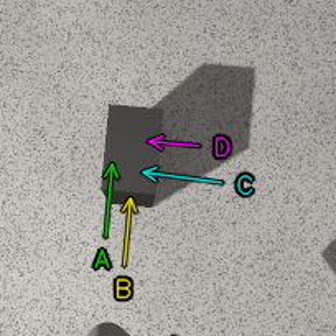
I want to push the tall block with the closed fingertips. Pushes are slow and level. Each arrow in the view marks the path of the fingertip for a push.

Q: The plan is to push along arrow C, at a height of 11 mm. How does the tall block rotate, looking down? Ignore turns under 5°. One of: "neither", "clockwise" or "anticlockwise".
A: neither
